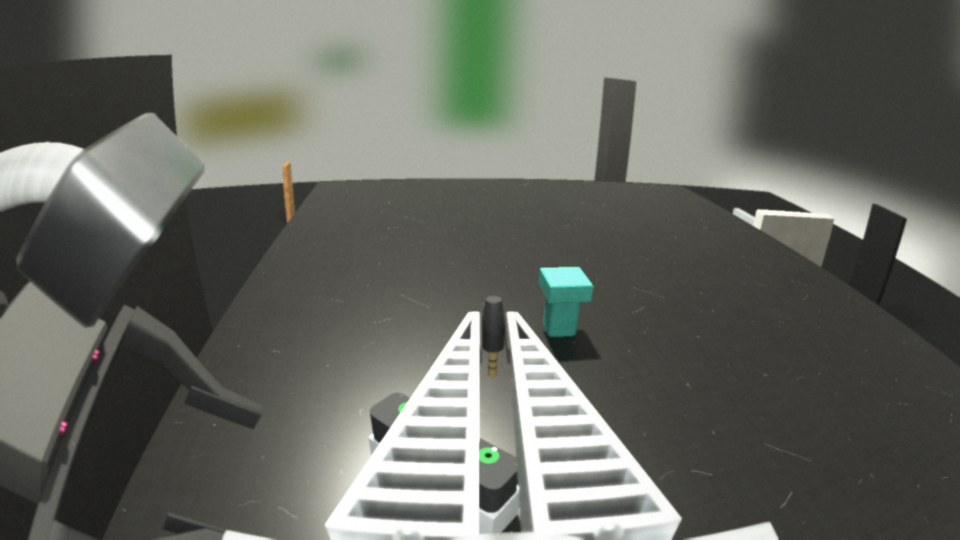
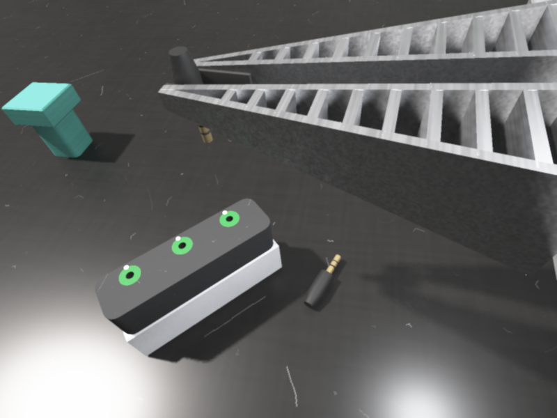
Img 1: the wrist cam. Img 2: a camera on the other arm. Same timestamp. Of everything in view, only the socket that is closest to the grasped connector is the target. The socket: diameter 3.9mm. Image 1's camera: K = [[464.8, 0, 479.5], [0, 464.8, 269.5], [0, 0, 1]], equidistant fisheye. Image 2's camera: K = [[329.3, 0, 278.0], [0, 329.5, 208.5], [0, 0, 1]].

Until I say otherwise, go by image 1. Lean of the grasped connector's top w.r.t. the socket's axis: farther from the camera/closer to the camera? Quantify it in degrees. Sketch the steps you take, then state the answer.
Leading end at (492, 375)
30 mm back along its center line: (493, 310)
If it were straight, that would be at (496, 310)
The difference has a component of 0.0 px farther from the camera
At about 1.34 px/mm, that's 0.0 / 1.34 = 0.0 mm
Its top leans asin(0.0 / 30) = 0° that way
=> 0°
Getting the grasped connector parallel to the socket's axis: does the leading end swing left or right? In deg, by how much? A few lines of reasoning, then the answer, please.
Leading end at (492, 375)
30 mm back along its center line: (493, 310)
If it were straight, that would be at (496, 310)
The difference has a component of 3.0 px left
At about 2.73 px/mm, that's 3.0 / 2.73 = 1.1 mm
Its top leans asin(1.1 / 30) = 2° that way, so its leading end points right
=> 2° left
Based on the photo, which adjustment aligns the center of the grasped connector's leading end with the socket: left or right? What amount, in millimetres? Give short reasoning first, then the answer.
Leading end at (492, 375), socket at (488, 455)
Gap along the axis ≈ 49.9 mm
Pushed straight in, it lands at (486, 458)
Its miss has a component of 1.3 px left
Scale that way ≈ 2.15 px/mm
Offset = 1.3 / 2.15 = 0.6 mm
=> 0.6 mm right
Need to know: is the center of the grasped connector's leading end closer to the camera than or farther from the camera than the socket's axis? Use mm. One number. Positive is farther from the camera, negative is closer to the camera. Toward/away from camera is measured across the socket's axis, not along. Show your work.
Image 1: leading end at (492, 375), socket at (488, 455)
Image 2: leading end at (208, 140), socket at (229, 218)
Let g be the gap along the axis, d the offset away from image 1's camera, and s the offset to the right in image 1
s ≈ -0.6 mm
In image 1 it looks 32.1 mm out along the axis: 0.68 g + 0.74 d = 32.1
In image 2 it looks 1.3 mm across the axis (right is positive): -0.75 d + 0.66 s = 1.3
Solving: g = 49.7 mm, d = -2.3 mm
=> -2.3
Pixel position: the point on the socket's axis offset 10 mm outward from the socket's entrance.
(489, 440)
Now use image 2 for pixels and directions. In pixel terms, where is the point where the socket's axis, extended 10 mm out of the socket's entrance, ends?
(225, 205)
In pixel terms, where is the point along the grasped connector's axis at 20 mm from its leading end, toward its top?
(192, 94)
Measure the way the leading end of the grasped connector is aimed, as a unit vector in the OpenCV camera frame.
[0.09, 0.61, 0.79]
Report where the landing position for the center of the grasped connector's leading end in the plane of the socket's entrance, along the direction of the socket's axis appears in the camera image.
(233, 220)
